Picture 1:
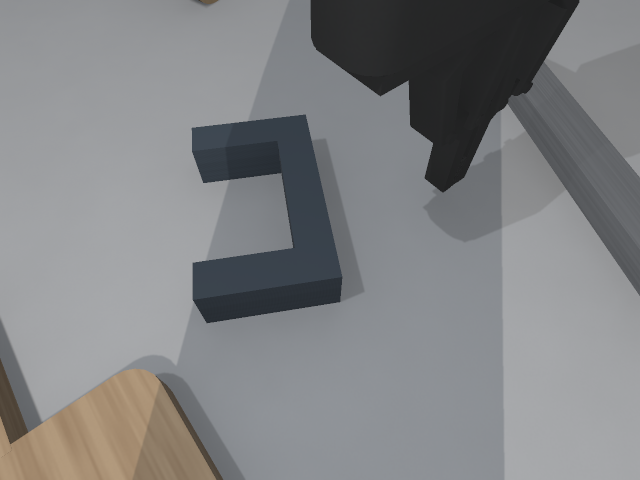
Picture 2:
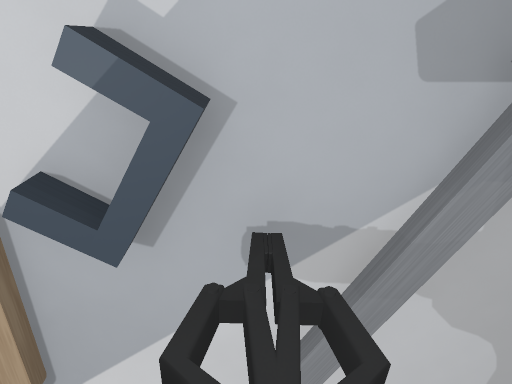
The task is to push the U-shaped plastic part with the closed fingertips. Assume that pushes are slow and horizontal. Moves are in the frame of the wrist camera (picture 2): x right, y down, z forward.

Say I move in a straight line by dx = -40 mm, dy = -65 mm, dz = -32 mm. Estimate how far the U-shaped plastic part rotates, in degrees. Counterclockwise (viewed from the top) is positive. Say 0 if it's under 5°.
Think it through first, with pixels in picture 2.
The push goes from [266, 242] to [171, 94].
In picture 2, it goes mostly up.
The center of mass is at [120, 165]. Projected to the push's height, it's at [117, 168].
The push's line passes right of the center of mass.
Pushing up, right of the center of mass, turns it counterclockwise.
Answer: 18
